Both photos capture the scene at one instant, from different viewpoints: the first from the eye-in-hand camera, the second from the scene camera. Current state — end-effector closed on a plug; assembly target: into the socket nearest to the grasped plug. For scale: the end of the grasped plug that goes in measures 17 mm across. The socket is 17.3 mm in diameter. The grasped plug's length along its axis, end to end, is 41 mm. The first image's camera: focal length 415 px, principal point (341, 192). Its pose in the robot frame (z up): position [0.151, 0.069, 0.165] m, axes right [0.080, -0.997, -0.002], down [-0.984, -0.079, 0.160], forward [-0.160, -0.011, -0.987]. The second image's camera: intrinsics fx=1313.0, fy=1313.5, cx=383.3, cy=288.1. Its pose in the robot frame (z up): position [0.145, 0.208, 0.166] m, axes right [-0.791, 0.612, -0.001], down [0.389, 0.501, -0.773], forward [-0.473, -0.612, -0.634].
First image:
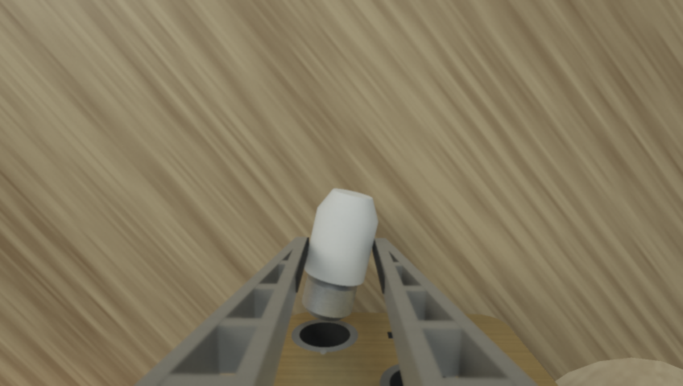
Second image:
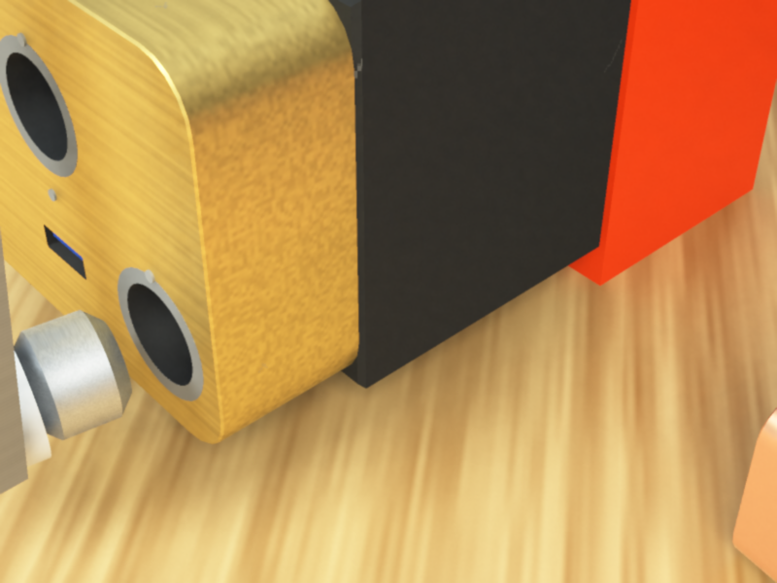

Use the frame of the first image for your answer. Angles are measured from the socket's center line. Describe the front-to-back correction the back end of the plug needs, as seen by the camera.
Leaning toward the camera

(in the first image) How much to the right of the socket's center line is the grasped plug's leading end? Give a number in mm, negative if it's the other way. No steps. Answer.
0

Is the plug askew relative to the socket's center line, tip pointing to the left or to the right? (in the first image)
Left

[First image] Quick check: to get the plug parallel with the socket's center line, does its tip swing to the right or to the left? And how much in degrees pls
Right, 12 degrees

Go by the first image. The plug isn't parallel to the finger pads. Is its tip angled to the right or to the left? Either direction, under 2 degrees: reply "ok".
Left
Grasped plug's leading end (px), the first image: (325, 312)
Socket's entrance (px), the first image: (324, 334)
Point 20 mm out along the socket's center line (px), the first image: (325, 277)
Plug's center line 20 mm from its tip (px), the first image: (338, 256)
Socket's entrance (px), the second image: (159, 334)
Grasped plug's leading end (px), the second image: (116, 357)
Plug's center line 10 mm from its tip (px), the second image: (51, 382)
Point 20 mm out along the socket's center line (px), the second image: (43, 396)
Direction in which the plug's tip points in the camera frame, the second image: [0.87, -0.34, 0.36]
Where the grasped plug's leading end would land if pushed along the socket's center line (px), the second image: (159, 334)
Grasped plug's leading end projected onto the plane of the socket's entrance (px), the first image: (324, 334)
